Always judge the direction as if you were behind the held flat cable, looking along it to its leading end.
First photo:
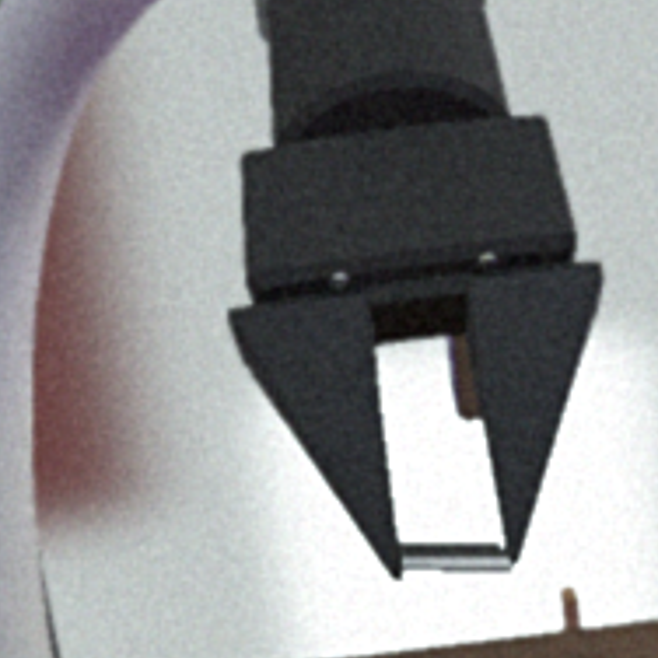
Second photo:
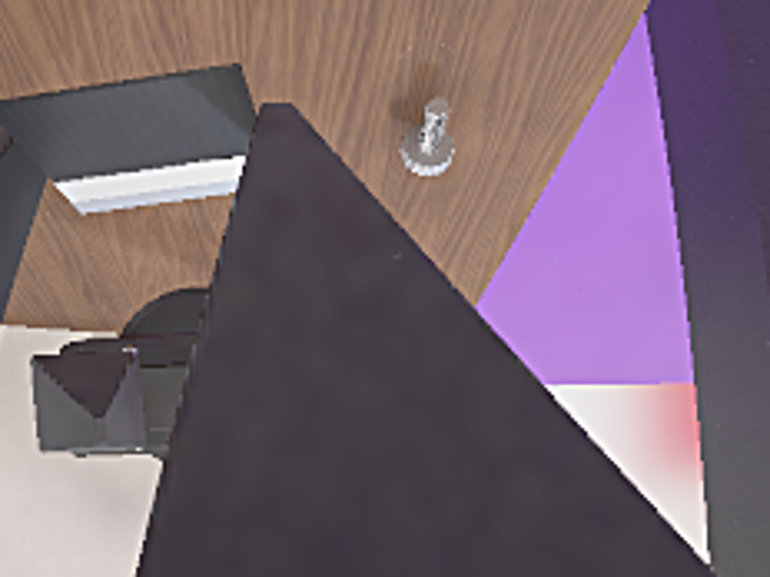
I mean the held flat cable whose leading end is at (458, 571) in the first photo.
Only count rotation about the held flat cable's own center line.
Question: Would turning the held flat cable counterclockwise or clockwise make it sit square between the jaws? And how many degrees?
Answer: Clockwise, 9°
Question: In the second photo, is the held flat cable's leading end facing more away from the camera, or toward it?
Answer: Away
